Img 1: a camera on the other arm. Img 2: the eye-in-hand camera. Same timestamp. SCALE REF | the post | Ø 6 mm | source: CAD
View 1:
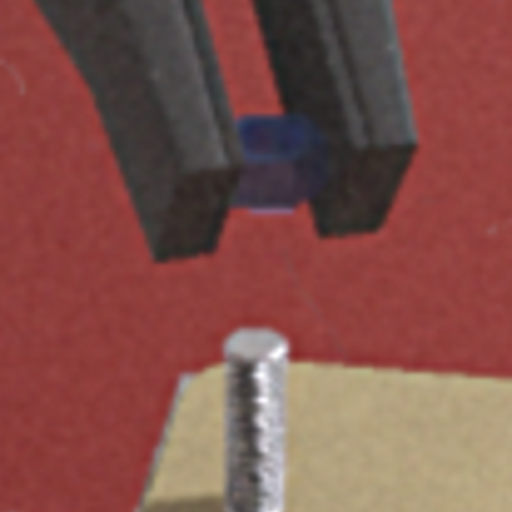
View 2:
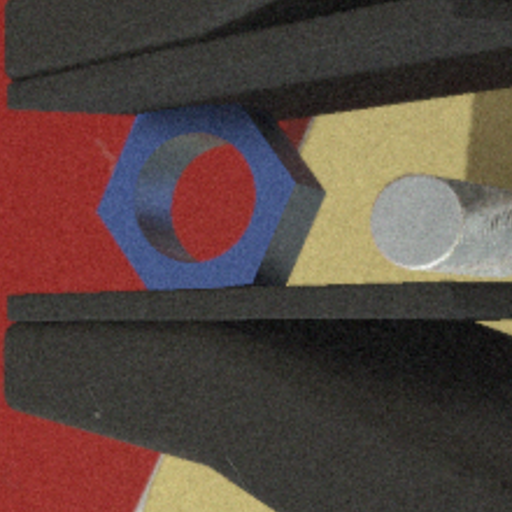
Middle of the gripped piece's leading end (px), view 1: [269, 187]
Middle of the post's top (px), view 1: [255, 343]
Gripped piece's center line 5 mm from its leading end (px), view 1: [267, 138]
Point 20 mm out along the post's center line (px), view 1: [256, 156]
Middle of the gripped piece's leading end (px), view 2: [229, 206]
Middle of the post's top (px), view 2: [415, 221]
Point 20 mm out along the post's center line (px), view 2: [296, 204]
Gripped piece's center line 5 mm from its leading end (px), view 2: [194, 197]
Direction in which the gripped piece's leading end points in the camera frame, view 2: [0.49, 0.05, 0.87]
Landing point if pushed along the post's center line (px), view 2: [347, 222]
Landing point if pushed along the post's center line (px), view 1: [267, 365]
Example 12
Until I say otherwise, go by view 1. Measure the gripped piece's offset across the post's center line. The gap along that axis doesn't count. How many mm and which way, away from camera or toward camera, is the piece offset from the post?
4.0 mm toward the camera.
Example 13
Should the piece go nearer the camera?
No
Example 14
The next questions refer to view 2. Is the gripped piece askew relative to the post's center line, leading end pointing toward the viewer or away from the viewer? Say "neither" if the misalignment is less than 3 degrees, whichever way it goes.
neither
